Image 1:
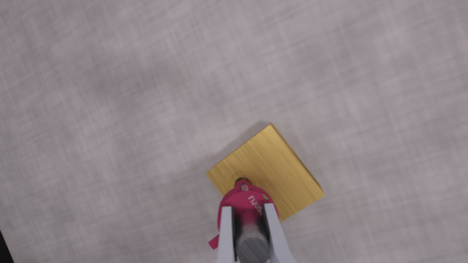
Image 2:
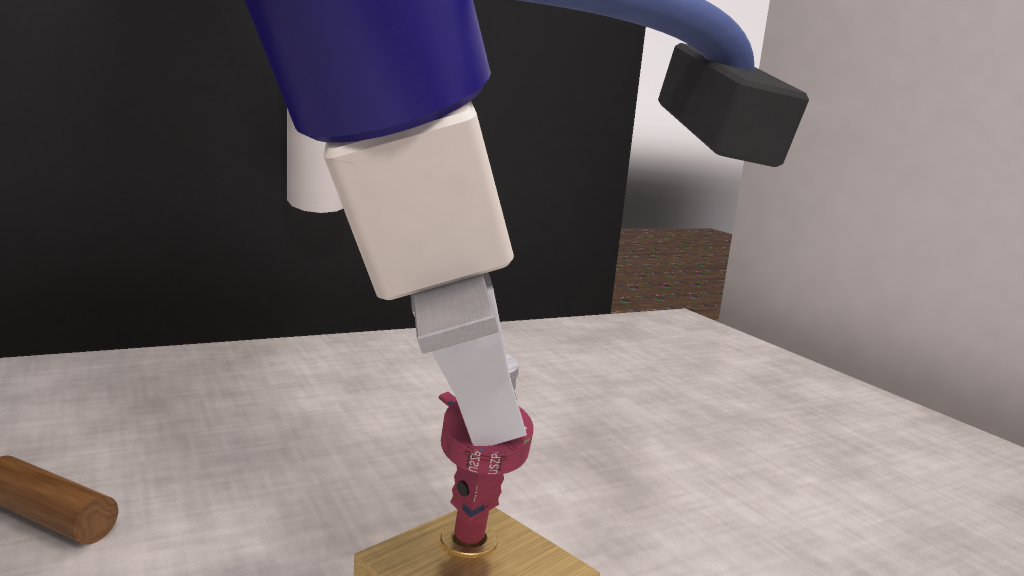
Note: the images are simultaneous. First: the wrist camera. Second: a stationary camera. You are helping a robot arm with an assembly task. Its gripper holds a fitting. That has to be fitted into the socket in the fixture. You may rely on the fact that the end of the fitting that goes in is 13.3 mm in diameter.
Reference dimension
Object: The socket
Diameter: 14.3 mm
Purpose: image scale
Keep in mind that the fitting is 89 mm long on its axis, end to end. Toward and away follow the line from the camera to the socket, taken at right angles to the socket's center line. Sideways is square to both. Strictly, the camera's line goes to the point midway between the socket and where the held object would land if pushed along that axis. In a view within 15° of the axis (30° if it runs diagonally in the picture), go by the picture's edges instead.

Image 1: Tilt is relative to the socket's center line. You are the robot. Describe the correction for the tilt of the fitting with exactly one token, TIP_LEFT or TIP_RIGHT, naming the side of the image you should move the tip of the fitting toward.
TIP_RIGHT
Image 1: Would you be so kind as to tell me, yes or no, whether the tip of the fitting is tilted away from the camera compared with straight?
Yes
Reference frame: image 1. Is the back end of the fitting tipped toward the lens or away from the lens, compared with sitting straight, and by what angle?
Toward the lens, 8°
